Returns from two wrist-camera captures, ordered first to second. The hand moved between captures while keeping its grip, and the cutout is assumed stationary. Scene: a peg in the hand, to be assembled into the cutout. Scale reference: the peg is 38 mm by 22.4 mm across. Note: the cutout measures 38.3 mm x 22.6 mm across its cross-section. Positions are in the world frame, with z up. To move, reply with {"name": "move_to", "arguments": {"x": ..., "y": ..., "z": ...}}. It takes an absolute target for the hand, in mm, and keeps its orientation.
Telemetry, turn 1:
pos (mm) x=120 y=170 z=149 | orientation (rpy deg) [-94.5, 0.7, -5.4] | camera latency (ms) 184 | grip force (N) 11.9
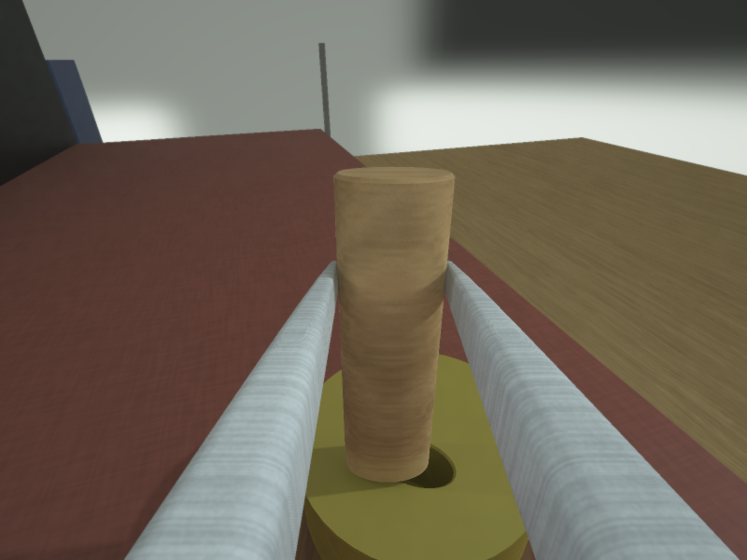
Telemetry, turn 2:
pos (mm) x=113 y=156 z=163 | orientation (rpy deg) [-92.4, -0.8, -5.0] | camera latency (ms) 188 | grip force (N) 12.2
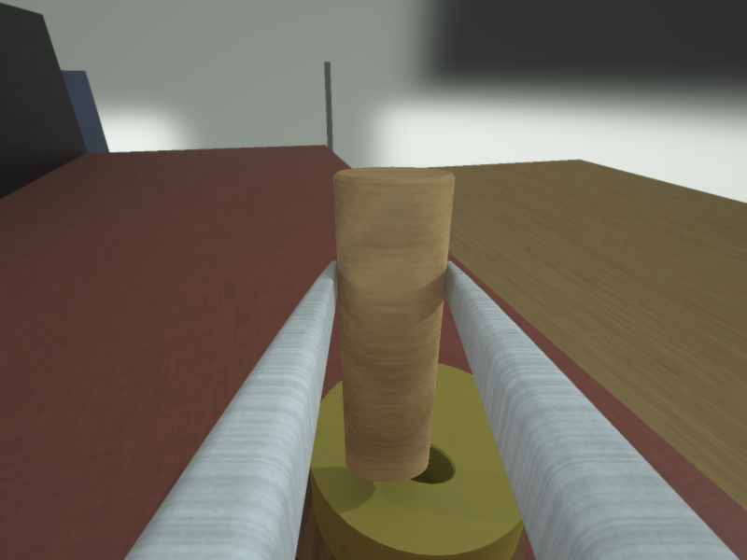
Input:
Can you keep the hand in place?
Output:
{"name": "move_to", "arguments": {"x": 113, "y": 156, "z": 163}}
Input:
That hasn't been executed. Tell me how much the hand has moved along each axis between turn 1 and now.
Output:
x=-7 y=-14 z=14
